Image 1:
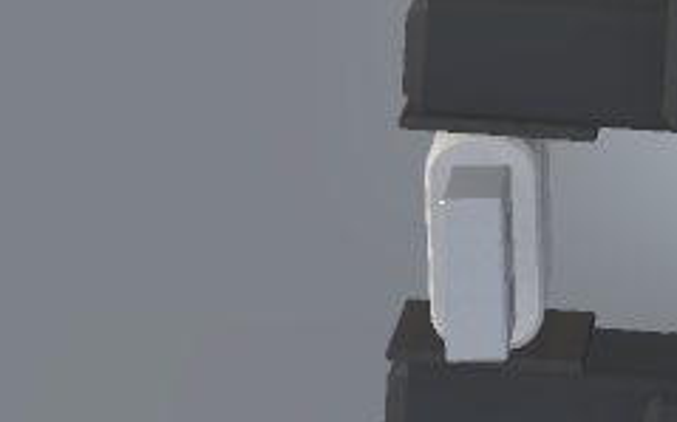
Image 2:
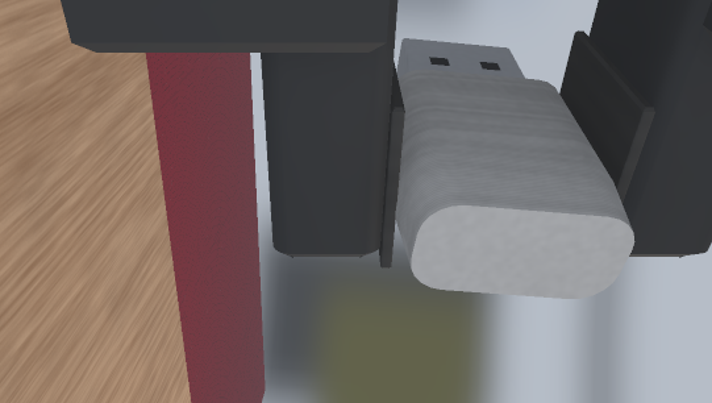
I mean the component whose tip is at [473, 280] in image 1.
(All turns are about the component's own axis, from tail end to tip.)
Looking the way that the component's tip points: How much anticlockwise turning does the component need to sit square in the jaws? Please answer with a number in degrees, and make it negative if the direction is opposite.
5
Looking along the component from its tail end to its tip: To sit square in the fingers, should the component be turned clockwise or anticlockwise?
anticlockwise
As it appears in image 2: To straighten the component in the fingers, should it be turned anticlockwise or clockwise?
anticlockwise
